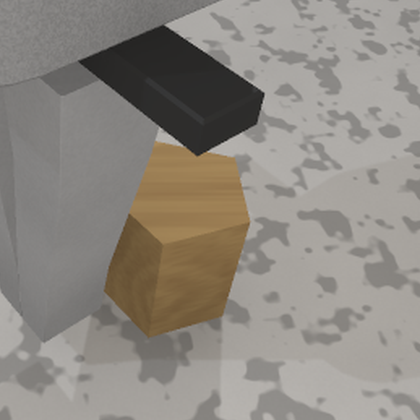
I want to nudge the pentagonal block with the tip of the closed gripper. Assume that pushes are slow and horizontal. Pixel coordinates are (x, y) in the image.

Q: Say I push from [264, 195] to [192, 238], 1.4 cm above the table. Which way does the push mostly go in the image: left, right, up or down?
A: left

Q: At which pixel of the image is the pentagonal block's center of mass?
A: [171, 240]

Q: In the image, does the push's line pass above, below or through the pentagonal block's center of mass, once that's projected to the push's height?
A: Through it

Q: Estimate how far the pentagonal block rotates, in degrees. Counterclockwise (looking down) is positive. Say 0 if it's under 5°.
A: 0
